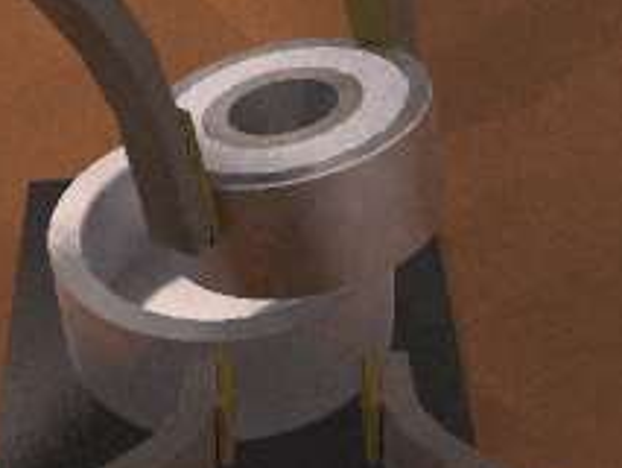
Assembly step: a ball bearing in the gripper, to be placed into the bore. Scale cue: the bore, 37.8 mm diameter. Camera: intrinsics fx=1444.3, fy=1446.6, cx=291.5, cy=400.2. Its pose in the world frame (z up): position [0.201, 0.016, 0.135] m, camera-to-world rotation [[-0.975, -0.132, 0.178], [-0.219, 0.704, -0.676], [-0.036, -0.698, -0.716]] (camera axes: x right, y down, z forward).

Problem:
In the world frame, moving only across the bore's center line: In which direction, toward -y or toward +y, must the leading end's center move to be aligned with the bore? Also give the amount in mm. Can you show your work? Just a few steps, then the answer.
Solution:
Move to the right ≈ -11.1 mm, along [-0.96, -0.27, 0.00]
Move further from the camera ≈ 5.5 mm, along [0.27, -0.96, 0.00]
y: -11.1 × -0.27 + 5.5 × -0.96 = -2.3 mm
Answer: 2.3 mm -y
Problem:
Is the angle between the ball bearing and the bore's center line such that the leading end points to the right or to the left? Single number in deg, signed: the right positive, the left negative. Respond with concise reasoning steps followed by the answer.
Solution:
Leading end at [305, 215]
10 mm back along its center line: [291, 148]
If it were straight, that would be at [303, 152]
The difference has a component of 11.5 px to the left
At about 8.0 px/mm, that's 11.5 / 8.0 = 1.4 mm
Its top leans asin(1.4 / 10) = 8° that way, so its leading end points to the right
Answer: 8
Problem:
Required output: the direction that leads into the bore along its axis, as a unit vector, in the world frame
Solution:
[0.00, 0.00, -1.00]
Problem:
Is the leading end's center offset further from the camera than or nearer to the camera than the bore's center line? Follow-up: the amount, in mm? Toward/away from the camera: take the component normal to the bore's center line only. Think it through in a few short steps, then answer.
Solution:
Leading end at [305, 215], bore at [221, 222]
Gap along the axis ≈ 4.6 mm
Pushed straight in, it lands at [306, 243]
Its miss has a component of 26.3 px nearer to the camera
Scale that way ≈ 4.77 px/mm
Offset = 26.3 / 4.77 = 5.5 mm
Answer: 5.5 mm nearer
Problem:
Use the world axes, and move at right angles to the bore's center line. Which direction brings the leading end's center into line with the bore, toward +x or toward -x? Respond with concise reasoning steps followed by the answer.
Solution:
Move to the right ≈ -11.1 mm, along [-0.96, -0.27, 0.00]
Move further from the camera ≈ 5.5 mm, along [0.27, -0.96, 0.00]
x: -11.1 × -0.96 + 5.5 × 0.27 = 12.1 mm
Answer: +x
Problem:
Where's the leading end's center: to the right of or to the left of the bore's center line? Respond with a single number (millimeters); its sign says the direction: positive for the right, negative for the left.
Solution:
11.1
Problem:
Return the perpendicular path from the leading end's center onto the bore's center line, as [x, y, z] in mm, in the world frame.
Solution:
[12.2, -2.3, 0.0]
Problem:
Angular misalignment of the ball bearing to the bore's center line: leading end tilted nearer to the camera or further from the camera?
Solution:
nearer
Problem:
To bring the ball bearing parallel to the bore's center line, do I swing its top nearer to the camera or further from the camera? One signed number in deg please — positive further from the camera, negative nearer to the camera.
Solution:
-7
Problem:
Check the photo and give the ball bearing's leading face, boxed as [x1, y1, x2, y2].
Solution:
[168, 142, 447, 299]
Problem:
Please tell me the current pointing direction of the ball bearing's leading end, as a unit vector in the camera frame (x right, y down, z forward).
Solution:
[0.19, 0.76, 0.62]
